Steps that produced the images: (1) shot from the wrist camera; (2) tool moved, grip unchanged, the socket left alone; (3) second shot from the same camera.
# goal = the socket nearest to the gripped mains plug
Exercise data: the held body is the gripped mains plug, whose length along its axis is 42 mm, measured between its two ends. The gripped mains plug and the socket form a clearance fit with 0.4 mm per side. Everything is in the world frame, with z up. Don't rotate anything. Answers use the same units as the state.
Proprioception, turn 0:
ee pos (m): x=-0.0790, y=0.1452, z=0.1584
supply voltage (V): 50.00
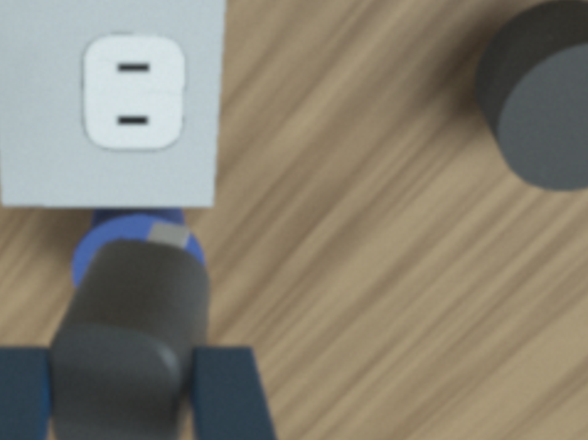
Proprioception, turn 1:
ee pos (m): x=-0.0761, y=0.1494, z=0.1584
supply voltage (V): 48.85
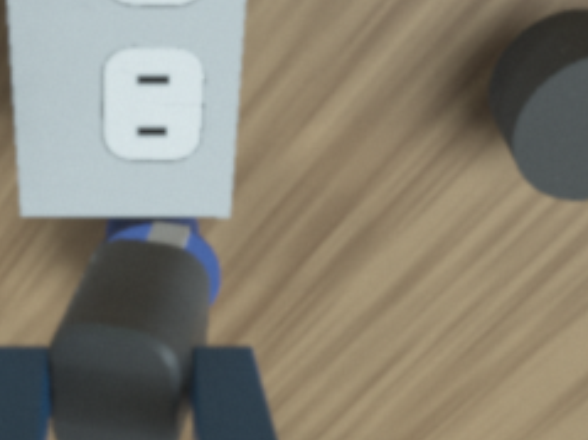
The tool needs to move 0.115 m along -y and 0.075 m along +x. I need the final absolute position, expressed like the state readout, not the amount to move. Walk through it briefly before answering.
Now at x=-0.0761, y=0.1494, z=0.1584
Move by x=0.0750, y=-0.1150, z=0.0000
x: -0.0761 + 0.0750 = -0.0011
y: 0.1494 - 0.1150 = 0.0344
z: 0.1584 + 0.0000 = 0.1584
=> x=-0.0011, y=0.0344, z=0.1584
